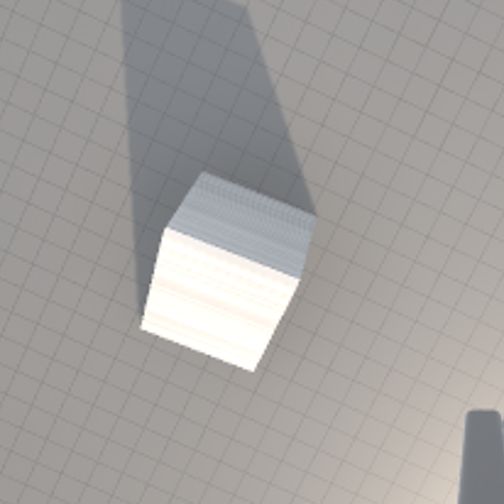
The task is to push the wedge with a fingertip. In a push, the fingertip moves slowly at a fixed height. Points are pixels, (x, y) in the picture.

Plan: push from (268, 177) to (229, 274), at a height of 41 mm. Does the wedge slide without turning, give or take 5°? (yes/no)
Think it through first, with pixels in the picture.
In the picture, it goes mostly down.
The center of mass is at (228, 269). Projected to the push's height, it's at (212, 305).
The push's line passes through the center of mass.
Pushing down, through the center of mass, slides it with almost no turn.
Answer: yes
